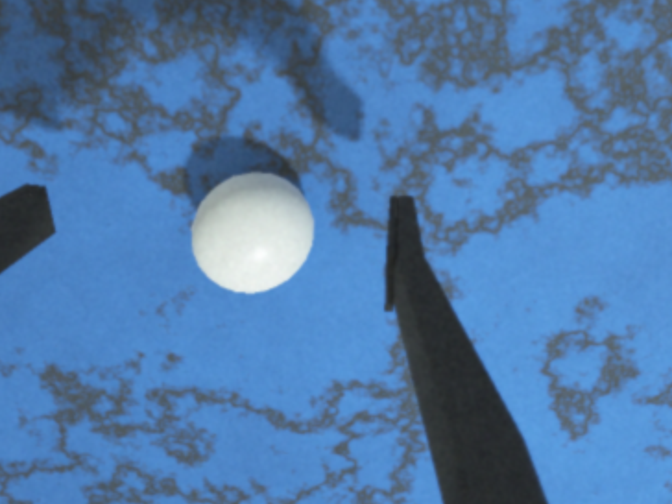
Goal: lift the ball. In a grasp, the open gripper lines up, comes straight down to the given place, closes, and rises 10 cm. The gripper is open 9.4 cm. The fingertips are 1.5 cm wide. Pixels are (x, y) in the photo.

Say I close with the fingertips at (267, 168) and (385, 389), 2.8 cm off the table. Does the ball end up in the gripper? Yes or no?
No
